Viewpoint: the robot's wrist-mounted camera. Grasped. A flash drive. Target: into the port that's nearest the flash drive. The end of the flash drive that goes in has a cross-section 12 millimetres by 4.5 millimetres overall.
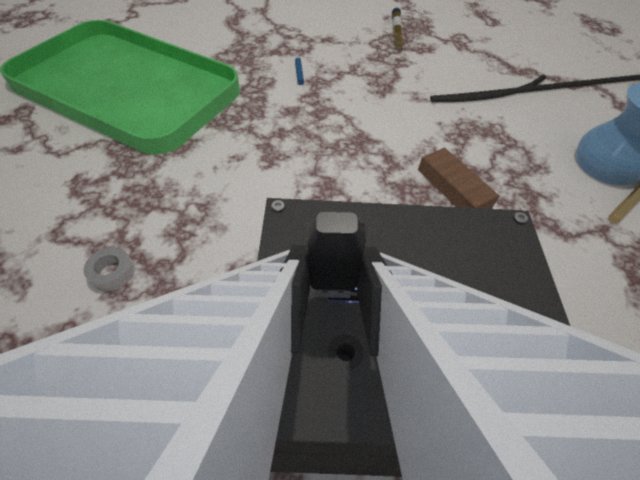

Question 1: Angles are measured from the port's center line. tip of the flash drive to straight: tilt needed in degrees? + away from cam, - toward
-8°
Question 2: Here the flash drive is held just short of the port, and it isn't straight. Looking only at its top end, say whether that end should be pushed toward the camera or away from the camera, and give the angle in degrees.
Away from the camera, 8°
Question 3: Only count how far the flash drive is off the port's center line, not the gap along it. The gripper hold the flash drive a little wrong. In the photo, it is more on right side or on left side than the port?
Left side
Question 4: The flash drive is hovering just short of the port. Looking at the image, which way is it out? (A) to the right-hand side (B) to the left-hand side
B
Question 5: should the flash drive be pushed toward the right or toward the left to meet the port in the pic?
toward the right
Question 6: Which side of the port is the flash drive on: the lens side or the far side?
the lens side
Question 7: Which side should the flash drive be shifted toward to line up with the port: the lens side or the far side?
the far side
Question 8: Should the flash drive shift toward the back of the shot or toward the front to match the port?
Toward the back
